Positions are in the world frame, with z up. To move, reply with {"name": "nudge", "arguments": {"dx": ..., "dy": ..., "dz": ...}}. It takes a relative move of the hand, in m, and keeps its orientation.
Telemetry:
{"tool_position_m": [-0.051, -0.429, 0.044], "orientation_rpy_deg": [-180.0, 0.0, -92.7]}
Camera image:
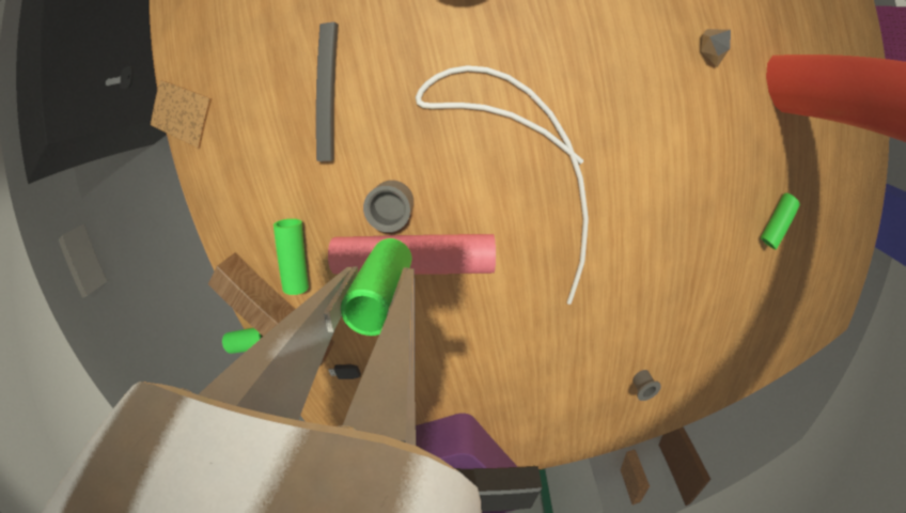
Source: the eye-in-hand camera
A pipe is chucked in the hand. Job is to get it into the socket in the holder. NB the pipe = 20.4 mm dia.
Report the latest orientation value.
[-180.0, 0.0, -92.7]

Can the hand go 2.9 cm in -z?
{"name": "nudge", "arguments": {"dx": 0.000, "dy": 0.000, "dz": -0.029}}
